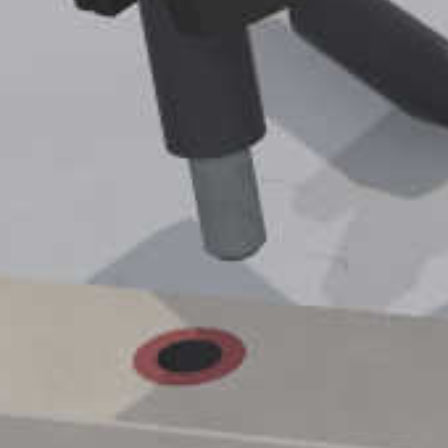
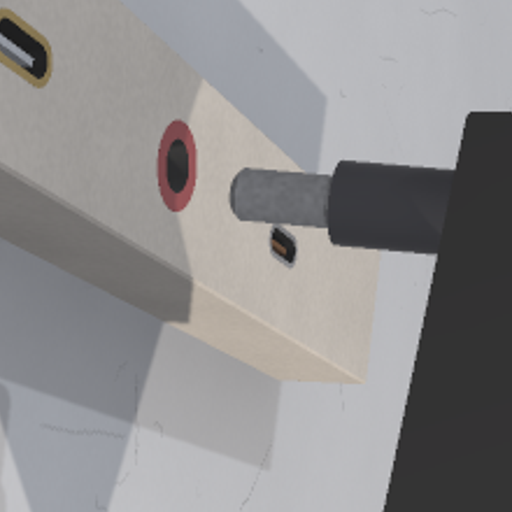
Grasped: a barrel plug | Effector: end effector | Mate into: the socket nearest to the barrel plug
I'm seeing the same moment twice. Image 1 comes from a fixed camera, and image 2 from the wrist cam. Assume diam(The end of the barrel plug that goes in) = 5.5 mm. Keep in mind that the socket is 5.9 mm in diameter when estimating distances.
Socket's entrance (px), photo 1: (189, 356)
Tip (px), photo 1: (237, 251)
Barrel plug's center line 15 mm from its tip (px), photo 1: (208, 94)
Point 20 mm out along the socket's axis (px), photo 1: (166, 154)
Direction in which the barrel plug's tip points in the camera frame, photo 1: [0.13, 0.91, 0.39]
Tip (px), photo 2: (235, 193)
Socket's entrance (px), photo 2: (177, 166)
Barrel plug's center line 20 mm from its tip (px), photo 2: (424, 210)
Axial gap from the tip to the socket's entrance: 8.7 mm
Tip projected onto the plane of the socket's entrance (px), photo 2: (157, 191)
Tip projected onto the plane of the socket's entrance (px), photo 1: (246, 337)
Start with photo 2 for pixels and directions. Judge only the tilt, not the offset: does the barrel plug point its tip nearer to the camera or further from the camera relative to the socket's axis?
Nearer
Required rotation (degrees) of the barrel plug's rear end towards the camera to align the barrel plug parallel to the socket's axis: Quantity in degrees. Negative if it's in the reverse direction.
+4.5
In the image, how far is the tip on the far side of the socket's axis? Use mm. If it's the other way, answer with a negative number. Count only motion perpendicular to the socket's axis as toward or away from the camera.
-4.8
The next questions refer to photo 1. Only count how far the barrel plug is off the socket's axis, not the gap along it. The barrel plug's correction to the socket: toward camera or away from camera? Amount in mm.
Toward camera, 2.1 mm.
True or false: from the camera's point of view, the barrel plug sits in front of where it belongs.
False
